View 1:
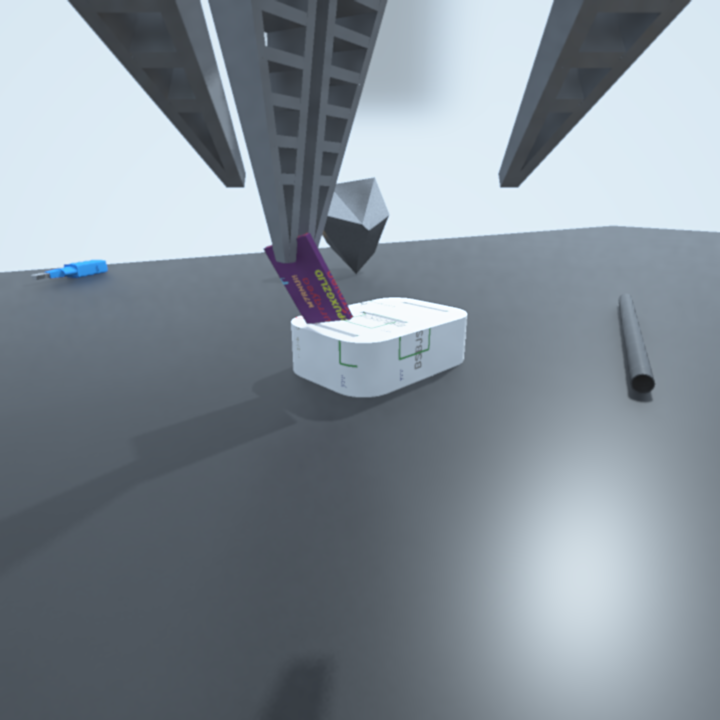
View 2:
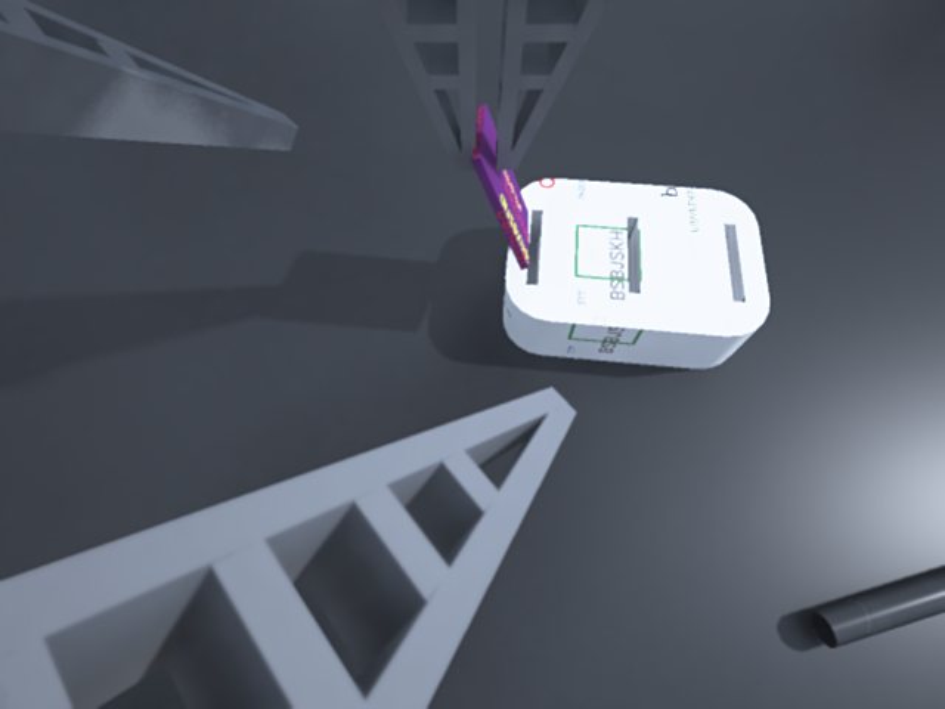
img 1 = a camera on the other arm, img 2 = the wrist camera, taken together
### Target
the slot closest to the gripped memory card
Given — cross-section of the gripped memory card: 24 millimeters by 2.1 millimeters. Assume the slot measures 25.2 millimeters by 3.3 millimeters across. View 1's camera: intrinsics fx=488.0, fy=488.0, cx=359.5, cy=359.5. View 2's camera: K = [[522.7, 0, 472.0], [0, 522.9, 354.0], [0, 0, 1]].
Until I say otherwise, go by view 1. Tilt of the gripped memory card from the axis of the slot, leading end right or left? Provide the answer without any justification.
right
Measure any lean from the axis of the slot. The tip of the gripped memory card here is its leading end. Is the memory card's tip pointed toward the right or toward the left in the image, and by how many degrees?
Toward the right, 26°
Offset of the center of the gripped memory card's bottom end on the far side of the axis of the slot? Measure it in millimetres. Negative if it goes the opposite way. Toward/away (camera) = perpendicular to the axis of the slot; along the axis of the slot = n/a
-2.8
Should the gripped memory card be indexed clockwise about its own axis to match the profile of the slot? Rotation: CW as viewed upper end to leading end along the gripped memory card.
yes
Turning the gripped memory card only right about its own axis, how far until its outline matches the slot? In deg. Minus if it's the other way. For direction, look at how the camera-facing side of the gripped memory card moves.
-6
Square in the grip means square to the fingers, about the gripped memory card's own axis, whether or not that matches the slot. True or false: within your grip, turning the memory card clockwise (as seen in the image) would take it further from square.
True
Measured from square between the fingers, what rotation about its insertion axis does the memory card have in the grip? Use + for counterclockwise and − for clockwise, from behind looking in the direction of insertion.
-4°
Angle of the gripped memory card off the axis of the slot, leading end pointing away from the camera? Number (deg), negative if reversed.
6
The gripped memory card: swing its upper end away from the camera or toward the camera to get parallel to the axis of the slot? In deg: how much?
away, 6°
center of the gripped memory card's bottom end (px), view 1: [329, 321]
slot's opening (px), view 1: [333, 329]
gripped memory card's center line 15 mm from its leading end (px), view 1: [309, 285]
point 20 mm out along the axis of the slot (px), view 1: [332, 274]
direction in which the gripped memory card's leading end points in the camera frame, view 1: [0.43, 0.80, 0.42]
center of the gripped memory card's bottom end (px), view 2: [525, 239]
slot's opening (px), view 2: [534, 246]
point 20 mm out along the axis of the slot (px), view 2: [542, 193]
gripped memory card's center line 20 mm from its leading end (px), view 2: [497, 175]
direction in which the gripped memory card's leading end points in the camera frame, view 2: [0.39, 0.61, 0.69]
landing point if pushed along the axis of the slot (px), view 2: [523, 248]
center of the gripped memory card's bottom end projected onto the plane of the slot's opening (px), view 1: [329, 331]
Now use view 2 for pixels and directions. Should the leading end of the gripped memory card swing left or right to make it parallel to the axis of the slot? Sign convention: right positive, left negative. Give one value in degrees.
-24
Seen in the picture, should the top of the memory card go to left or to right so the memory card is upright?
right
